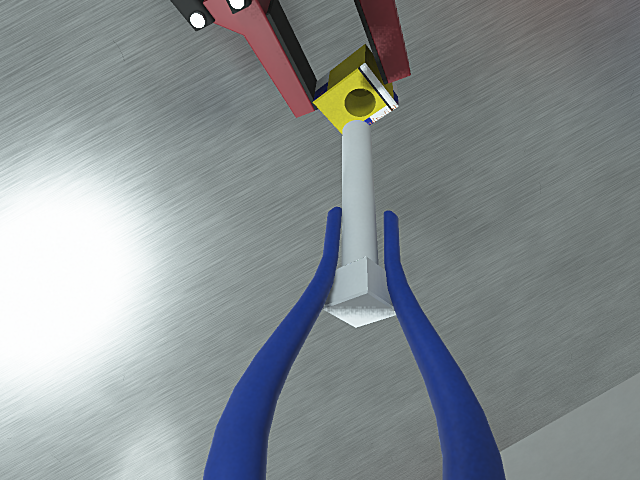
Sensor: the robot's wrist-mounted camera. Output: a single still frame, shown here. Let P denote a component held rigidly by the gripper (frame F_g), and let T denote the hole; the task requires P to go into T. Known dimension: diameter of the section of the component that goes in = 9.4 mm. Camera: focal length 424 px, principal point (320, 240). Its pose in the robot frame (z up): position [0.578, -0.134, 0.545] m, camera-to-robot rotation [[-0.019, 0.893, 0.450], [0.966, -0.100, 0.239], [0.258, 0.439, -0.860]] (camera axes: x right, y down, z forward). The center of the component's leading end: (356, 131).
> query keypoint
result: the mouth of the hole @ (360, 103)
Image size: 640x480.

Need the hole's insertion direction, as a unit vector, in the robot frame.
[-0.36, 0.31, -0.88]
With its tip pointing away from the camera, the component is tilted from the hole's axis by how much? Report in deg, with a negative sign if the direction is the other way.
-6
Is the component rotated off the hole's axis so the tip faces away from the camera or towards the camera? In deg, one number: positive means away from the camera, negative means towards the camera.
-6
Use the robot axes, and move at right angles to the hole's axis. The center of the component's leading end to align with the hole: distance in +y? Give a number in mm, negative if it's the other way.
+1.4
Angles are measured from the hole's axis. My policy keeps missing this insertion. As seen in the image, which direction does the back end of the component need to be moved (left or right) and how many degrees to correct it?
Left, 2 degrees
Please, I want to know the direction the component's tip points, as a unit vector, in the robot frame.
[-0.46, 0.25, -0.85]
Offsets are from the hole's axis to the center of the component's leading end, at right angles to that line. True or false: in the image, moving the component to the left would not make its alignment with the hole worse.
False
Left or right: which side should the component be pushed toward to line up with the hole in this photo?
right
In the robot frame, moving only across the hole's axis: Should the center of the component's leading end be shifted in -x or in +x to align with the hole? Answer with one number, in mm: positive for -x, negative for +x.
-3.6
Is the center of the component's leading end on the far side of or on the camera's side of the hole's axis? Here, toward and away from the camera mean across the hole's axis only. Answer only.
Camera's side
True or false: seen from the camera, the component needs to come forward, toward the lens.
False
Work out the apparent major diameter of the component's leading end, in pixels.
29
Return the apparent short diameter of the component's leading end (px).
23
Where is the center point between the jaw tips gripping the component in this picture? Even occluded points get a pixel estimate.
(362, 212)
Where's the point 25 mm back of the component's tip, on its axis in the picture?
(358, 188)
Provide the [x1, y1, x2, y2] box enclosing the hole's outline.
[344, 88, 375, 116]
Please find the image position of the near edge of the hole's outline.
(360, 88)
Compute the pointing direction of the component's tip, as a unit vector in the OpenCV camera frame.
[0.03, -0.81, 0.59]
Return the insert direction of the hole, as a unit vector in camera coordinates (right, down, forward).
[0.08, -0.74, 0.67]
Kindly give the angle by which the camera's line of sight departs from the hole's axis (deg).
30
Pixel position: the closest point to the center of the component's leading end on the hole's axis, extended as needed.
(358, 141)
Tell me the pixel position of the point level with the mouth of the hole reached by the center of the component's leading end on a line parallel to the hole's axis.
(358, 93)
